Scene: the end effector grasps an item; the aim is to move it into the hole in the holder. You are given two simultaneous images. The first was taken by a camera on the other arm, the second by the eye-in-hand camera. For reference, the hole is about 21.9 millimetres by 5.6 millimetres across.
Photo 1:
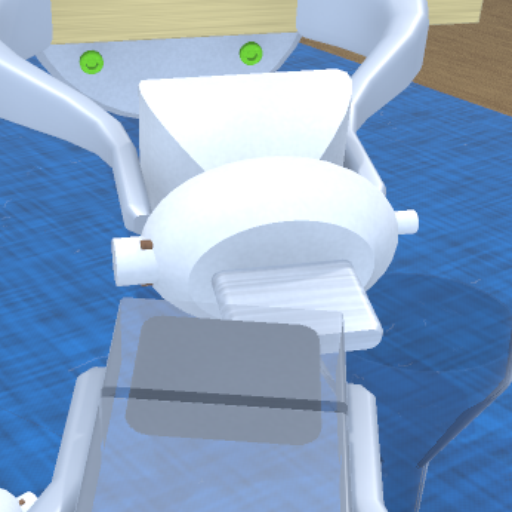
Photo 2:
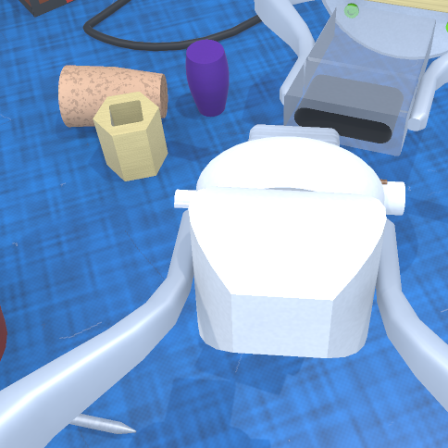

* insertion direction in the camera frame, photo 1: [-0.05, 0.61, -0.79]
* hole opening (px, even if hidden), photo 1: (230, 337)

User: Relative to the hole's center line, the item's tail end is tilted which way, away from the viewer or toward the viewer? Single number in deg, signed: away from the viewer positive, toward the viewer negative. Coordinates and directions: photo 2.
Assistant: -5

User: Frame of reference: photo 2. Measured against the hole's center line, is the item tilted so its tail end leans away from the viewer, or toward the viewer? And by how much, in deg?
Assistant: toward, 5°
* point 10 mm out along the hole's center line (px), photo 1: (234, 288)
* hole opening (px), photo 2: (342, 125)

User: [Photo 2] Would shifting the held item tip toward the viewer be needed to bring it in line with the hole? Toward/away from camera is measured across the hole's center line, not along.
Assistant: yes

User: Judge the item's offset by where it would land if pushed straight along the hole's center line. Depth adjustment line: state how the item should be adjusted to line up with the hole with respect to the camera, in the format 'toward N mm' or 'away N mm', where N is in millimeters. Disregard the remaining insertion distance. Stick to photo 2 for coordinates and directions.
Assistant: toward 5.3 mm

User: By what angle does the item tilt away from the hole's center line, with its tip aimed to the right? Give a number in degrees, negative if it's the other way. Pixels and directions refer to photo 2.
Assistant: -14
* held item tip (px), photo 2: (294, 132)
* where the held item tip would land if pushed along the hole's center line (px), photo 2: (297, 126)
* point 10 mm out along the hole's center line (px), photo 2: (330, 152)

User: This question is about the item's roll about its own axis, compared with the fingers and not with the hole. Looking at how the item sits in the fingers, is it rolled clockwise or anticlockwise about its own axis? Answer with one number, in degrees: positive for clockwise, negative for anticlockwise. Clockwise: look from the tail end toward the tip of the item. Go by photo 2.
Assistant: 0
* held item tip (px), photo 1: (310, 345)
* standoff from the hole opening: 2.5 mm
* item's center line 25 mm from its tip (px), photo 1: (265, 230)
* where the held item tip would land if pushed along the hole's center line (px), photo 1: (310, 358)
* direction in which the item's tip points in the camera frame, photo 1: [0.20, 0.62, -0.76]
